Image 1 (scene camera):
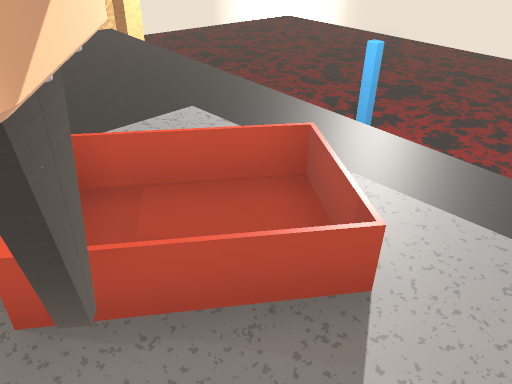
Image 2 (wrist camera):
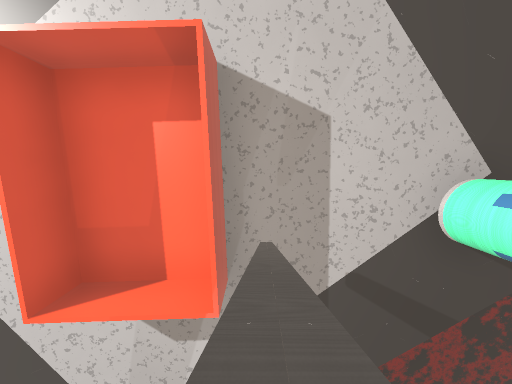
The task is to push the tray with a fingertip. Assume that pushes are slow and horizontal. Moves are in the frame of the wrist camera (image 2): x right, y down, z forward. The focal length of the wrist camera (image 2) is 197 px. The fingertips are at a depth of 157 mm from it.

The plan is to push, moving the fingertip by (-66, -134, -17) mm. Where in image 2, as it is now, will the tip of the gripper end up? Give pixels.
(173, 68)

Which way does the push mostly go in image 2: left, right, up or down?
up

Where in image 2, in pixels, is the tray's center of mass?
(134, 181)

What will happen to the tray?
It slides, and turns counterclockwise by about 15° (seen from above).
